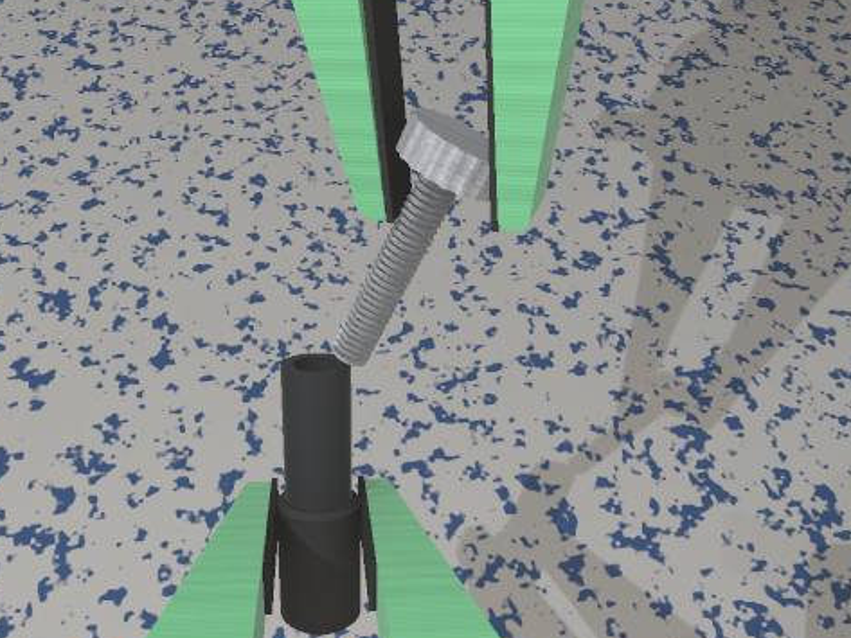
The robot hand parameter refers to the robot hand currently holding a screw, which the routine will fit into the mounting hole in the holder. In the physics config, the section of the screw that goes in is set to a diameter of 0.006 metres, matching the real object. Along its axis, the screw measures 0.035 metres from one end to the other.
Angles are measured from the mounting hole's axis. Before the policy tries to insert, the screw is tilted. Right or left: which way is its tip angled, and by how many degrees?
Left, 24 degrees

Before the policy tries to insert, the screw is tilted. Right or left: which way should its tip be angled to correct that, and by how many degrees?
Right, 24 degrees

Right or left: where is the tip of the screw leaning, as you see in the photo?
left

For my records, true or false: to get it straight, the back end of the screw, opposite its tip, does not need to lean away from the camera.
False

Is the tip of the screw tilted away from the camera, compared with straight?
Yes

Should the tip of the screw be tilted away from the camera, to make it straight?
No

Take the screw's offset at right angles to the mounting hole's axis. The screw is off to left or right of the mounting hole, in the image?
Right

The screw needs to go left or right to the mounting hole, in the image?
Left

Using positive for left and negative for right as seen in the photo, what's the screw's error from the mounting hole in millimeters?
-5 mm
